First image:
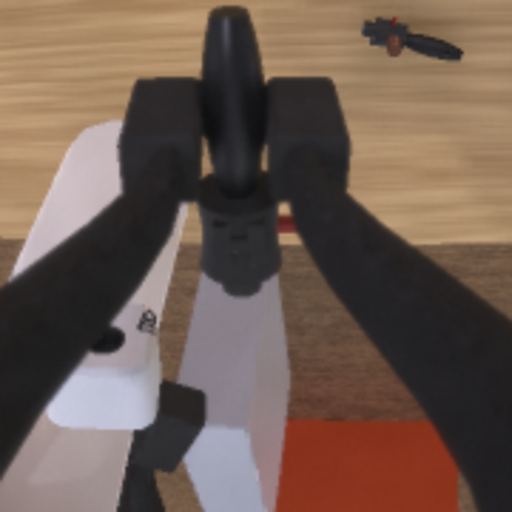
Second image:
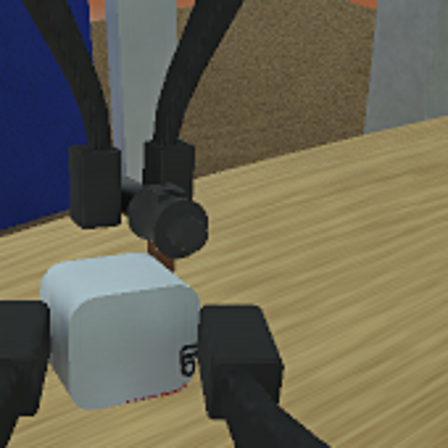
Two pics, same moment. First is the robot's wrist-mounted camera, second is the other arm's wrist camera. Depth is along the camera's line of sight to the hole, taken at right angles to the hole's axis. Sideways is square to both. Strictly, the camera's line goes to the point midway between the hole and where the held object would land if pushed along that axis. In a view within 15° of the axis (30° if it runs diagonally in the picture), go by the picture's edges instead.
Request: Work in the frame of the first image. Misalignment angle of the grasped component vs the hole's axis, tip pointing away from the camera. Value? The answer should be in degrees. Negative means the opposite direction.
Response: 0
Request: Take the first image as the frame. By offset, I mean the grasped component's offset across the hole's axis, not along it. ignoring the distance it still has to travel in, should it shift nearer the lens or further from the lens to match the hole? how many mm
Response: further from the lens, 6.0 mm
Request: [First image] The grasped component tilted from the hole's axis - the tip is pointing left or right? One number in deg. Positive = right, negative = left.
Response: 2
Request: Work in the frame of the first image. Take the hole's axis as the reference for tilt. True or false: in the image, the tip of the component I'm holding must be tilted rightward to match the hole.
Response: False
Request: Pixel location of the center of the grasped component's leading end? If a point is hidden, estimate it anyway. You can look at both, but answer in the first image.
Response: (242, 284)
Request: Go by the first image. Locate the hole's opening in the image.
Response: (104, 339)
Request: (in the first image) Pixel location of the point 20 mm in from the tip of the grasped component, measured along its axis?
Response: (237, 180)
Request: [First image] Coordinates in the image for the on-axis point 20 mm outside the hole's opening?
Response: (91, 253)
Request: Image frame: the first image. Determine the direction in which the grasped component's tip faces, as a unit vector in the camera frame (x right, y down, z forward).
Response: [0.06, 0.86, 0.50]
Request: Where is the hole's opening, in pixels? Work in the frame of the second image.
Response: (109, 298)
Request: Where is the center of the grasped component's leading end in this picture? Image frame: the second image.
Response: (194, 237)
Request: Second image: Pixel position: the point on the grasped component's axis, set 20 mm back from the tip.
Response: (150, 210)
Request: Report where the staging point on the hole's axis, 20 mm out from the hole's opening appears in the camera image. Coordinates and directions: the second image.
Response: (72, 259)
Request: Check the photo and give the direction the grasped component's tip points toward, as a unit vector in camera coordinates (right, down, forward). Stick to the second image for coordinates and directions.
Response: [0.40, 0.44, -0.80]
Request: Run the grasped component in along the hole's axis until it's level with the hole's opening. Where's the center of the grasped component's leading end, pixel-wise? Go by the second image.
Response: (235, 265)
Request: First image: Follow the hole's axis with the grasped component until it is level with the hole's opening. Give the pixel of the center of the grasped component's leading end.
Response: (241, 353)
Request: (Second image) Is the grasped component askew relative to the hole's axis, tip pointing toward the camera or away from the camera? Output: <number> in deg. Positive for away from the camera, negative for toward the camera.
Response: 2
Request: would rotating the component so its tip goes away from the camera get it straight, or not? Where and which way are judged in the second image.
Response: no
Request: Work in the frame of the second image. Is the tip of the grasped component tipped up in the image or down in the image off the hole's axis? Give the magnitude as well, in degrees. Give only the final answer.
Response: up, 1 degree
